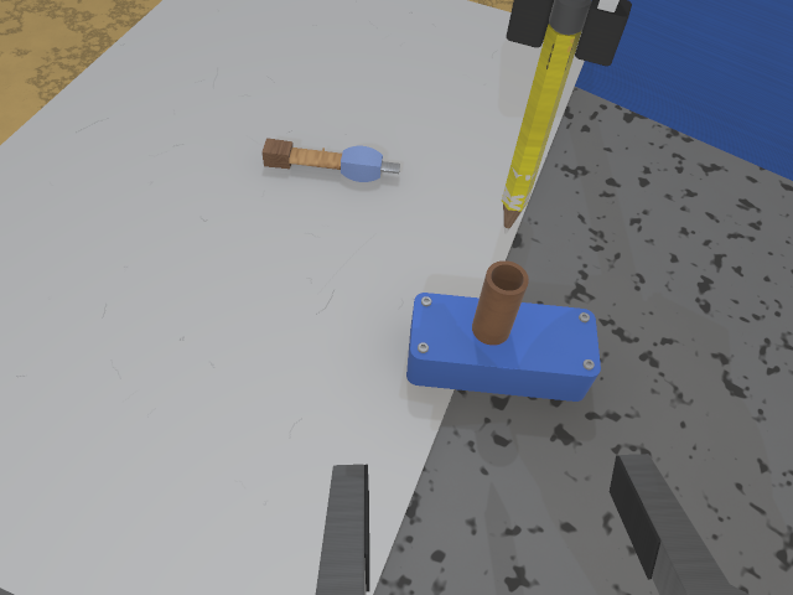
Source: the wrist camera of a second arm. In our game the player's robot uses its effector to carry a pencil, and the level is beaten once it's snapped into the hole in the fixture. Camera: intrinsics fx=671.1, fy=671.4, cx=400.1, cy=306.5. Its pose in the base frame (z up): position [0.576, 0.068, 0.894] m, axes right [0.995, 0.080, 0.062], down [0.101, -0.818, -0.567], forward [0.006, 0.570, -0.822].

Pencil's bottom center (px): (505, 232)
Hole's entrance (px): (507, 277)
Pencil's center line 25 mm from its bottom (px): (519, 184)
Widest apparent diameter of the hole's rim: 33 px
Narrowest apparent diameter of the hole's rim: 25 px
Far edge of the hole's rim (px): (510, 265)
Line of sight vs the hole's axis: 39 degrees
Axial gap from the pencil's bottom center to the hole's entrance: 24.6 mm
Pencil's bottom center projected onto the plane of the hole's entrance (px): (493, 273)
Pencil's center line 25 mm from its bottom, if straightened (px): (519, 184)
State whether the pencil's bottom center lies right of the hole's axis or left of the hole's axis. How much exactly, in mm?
5.6 mm left
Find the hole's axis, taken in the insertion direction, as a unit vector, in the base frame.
[0.00, 0.00, -1.00]
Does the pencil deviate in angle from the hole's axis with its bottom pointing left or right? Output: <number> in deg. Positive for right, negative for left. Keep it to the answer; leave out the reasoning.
0
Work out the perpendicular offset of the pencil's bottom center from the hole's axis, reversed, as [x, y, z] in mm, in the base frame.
[5.4, -1.5, 0.0]
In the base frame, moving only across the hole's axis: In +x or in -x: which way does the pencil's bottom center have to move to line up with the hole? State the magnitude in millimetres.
5.4 mm +x
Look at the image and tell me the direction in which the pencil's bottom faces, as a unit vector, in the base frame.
[0.00, 0.00, -1.00]
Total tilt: 0 degrees
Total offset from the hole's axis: 5.6 mm
